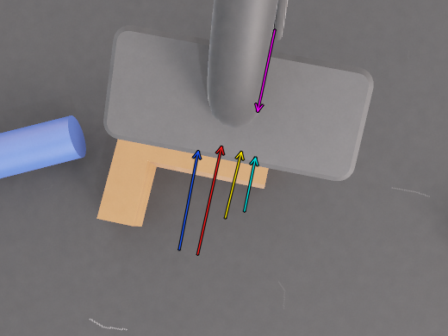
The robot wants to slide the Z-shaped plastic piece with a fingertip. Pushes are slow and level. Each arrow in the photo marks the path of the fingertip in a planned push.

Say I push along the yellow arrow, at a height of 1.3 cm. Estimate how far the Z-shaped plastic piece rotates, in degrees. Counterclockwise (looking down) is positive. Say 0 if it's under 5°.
23
